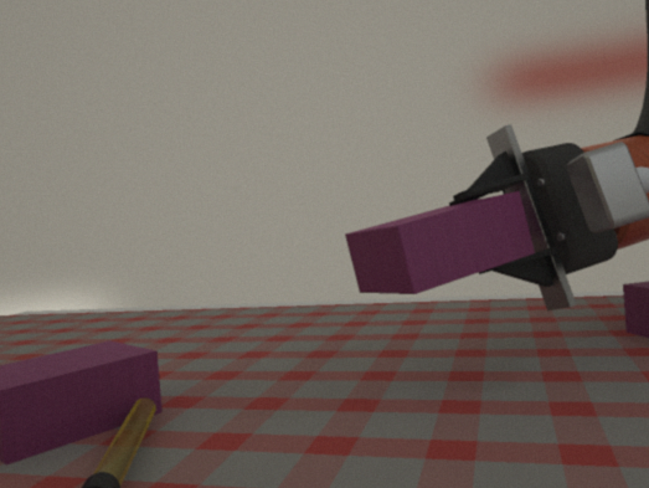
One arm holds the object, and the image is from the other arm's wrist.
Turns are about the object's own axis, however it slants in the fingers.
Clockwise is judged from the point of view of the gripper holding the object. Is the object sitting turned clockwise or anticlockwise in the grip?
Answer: anticlockwise
